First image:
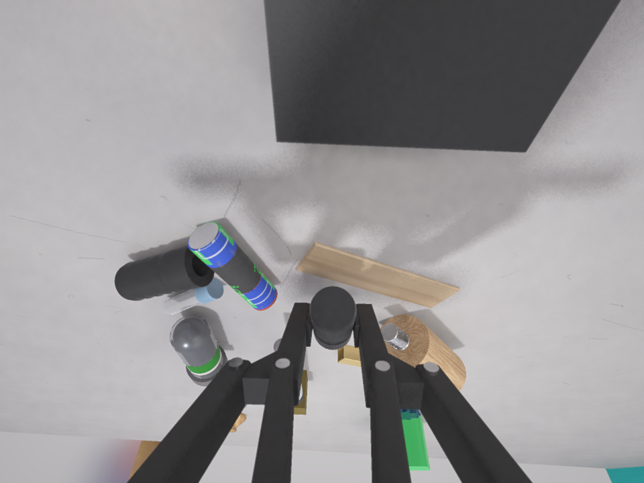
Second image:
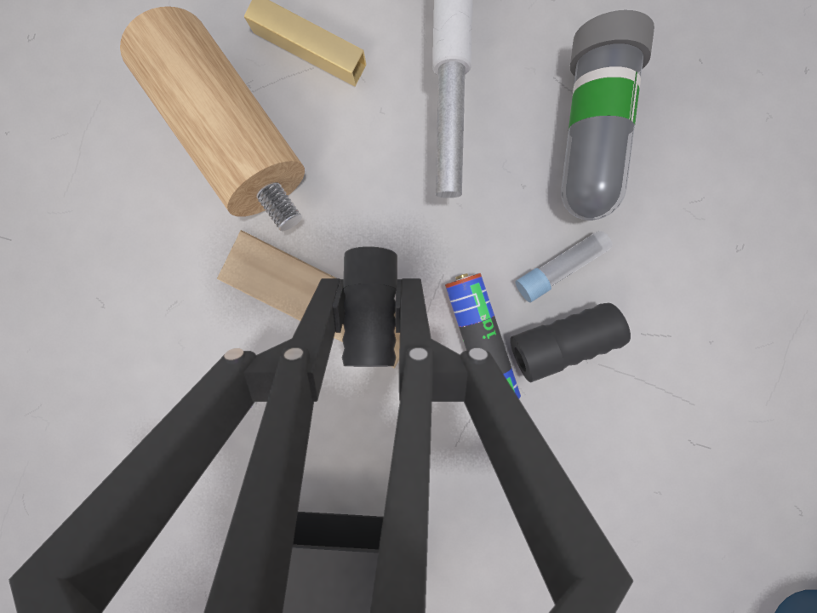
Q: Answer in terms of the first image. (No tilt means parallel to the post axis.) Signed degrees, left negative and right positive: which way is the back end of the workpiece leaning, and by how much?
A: -3°
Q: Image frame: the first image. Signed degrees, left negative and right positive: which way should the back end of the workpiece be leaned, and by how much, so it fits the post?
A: +3°
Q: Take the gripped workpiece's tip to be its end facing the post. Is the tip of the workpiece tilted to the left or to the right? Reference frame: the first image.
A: The tip is tilted to the right.
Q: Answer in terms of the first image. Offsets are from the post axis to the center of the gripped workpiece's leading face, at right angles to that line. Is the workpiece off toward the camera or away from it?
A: toward
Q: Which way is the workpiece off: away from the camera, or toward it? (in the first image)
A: toward
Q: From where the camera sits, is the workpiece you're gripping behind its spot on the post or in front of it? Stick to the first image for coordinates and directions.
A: In front
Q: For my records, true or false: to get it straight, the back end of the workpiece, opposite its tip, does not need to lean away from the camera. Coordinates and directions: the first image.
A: False
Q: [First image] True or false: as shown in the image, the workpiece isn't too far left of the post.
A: True
